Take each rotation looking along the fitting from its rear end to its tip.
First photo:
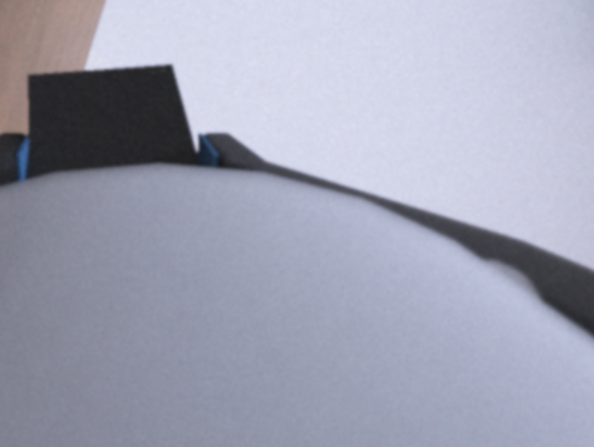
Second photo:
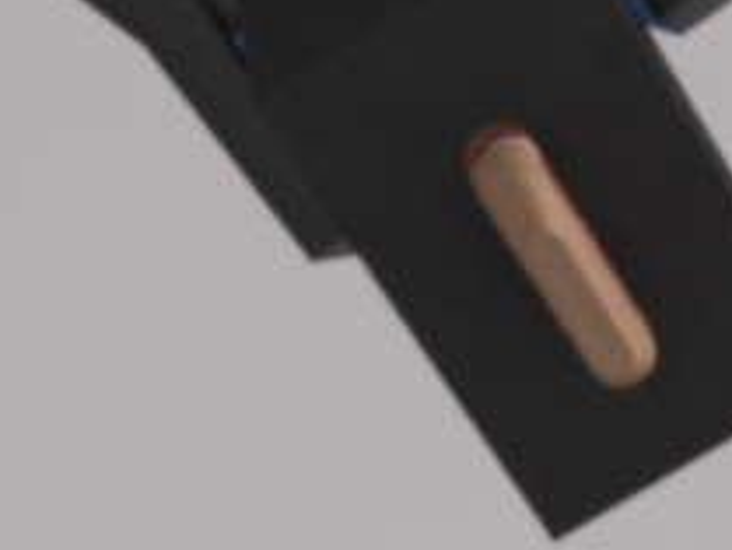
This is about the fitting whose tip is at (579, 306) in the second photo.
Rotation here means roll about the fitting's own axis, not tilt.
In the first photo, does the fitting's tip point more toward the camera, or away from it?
away
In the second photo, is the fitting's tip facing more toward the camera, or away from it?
toward
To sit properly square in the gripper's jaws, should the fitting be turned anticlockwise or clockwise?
clockwise
